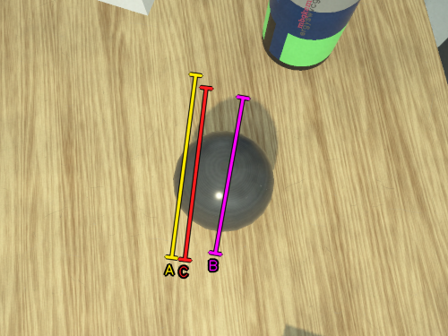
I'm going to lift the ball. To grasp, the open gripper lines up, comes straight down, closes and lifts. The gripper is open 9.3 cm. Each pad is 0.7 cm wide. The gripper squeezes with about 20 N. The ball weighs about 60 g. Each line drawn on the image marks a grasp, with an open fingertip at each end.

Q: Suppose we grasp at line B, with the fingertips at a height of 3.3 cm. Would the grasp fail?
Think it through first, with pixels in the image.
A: Open fingertips: (215, 253) and (243, 97)
Way in: clear.
The fingers overlap it by 2.5 cm from their tips.
Width at the pads: 5.5 cm
Once gripped, the pads press on it about 10° from head-on.
Weight: about 60 g
Center of mass: (223, 182), 0.3 cm horizontally from the middle of where it's gripped
The pads can hold that.
Answer: No.
